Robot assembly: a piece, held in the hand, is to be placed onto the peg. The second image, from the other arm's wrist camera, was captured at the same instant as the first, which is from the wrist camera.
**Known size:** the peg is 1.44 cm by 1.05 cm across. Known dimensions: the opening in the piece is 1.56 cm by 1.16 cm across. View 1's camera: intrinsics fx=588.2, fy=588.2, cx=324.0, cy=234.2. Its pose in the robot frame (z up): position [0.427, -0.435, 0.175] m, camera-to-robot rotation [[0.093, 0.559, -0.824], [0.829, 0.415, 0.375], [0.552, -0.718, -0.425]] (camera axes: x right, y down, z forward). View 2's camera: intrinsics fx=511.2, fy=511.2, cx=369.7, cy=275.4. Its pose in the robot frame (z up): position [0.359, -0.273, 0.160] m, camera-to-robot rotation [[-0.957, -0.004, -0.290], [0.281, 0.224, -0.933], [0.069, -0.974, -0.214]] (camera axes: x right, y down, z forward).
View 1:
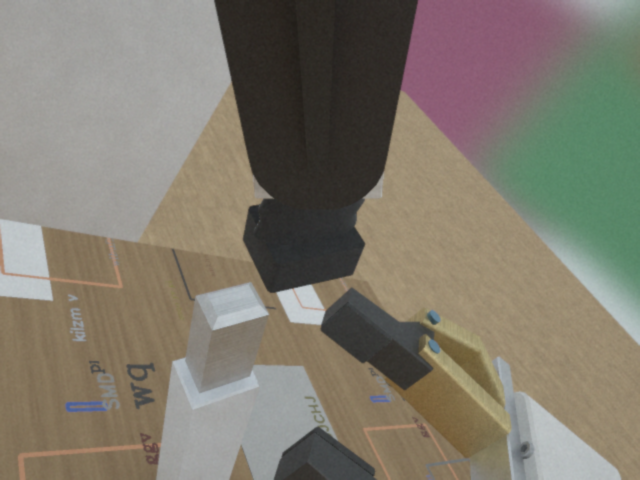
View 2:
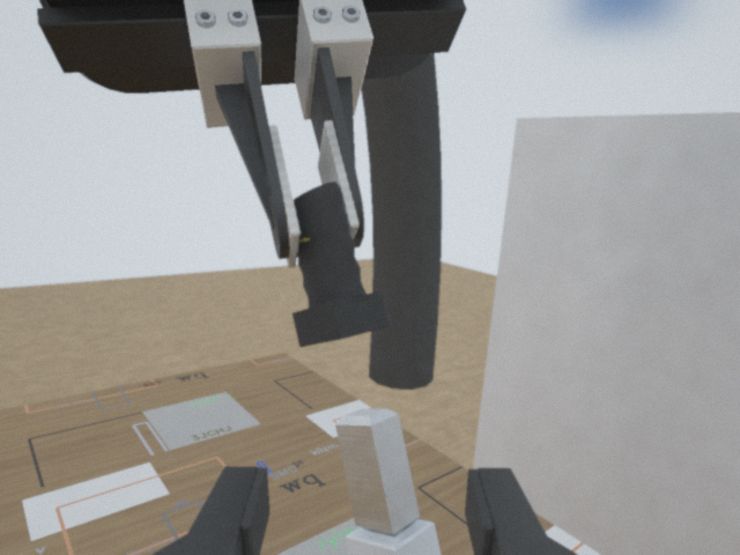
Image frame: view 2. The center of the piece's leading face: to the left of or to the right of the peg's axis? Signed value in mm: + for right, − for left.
-1.4

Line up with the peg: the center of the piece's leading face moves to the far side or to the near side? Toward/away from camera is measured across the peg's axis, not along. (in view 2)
far side

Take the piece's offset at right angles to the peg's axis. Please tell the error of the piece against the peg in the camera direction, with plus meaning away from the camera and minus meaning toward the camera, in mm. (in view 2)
-11.2 mm

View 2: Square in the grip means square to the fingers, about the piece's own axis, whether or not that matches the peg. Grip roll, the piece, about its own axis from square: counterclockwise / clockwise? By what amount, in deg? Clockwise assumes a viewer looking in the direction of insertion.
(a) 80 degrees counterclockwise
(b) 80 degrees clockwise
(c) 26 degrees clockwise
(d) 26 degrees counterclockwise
d

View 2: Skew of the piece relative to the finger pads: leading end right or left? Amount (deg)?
right, 3 degrees

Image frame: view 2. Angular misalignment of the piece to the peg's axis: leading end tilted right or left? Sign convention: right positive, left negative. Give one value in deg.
2

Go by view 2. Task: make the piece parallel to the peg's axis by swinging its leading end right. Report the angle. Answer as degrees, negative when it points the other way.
-2

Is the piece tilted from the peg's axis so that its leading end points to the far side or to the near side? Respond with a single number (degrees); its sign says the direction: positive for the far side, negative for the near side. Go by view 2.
-1

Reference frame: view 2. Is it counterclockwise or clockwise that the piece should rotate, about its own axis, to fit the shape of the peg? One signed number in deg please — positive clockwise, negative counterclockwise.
-3

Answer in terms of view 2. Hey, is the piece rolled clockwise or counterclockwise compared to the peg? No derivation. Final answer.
clockwise
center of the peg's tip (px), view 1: (233, 300)
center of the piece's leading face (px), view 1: (298, 256)
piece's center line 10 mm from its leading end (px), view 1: (308, 222)
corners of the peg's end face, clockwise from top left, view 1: (207, 294), (248, 284), (259, 305), (218, 316)
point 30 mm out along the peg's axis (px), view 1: (255, 206)
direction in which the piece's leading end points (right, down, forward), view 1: [-0.23, 0.69, 0.69]
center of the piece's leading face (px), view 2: (344, 337)
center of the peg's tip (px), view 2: (365, 412)
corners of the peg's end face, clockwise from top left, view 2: (343, 415), (360, 408), (386, 408), (369, 415)
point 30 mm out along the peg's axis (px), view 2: (342, 304)
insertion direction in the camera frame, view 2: [0.20, 0.98, -0.06]
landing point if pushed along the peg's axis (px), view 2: (361, 421)
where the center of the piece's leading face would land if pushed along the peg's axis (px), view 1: (277, 318)

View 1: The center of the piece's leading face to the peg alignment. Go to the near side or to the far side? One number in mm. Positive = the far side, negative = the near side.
2.1

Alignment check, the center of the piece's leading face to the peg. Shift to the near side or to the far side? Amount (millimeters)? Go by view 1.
far side, 2.1 mm
